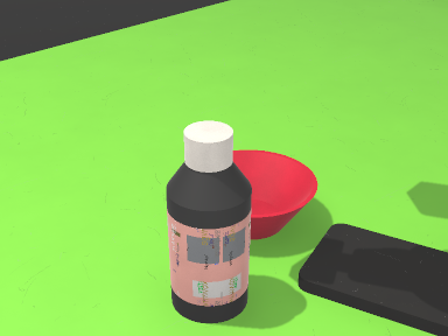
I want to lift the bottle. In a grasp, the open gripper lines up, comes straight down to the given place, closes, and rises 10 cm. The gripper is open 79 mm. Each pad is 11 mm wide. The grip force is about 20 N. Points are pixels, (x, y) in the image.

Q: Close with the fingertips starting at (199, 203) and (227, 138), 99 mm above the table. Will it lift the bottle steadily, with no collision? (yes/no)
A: yes
